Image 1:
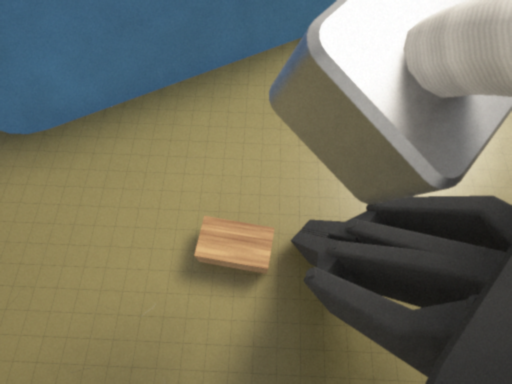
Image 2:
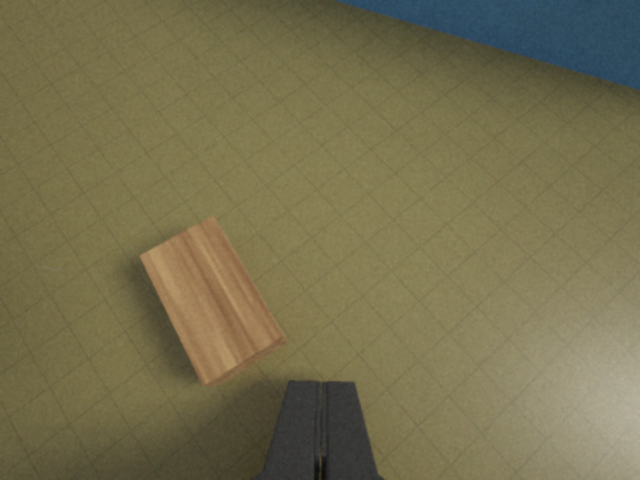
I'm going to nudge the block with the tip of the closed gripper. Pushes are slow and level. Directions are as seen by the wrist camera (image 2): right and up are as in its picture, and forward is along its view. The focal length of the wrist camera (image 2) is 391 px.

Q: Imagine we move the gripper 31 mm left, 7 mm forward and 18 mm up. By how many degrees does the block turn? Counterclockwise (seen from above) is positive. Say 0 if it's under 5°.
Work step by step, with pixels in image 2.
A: The push goes from (321, 413) to (203, 330).
In image 2, it goes mostly left.
The center of mass is at (216, 300).
The push's line passes below the center of mass.
Pushing left, below the center of mass, turns it clockwise.
Answer: -32

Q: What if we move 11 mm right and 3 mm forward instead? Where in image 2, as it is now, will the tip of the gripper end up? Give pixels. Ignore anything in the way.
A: (364, 407)

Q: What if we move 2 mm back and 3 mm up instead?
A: (321, 406)

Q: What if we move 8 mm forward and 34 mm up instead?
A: (321, 268)
